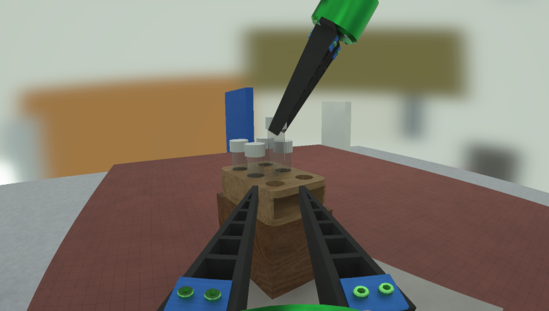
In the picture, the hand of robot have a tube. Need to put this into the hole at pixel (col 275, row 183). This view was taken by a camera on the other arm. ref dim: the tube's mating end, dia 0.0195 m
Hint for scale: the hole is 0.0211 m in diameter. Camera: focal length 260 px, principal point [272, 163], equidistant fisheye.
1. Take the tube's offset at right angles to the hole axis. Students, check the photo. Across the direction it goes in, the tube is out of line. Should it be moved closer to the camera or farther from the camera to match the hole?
Closer

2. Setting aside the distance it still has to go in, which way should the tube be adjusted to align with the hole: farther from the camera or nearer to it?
Nearer

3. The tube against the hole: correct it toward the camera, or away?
toward the camera
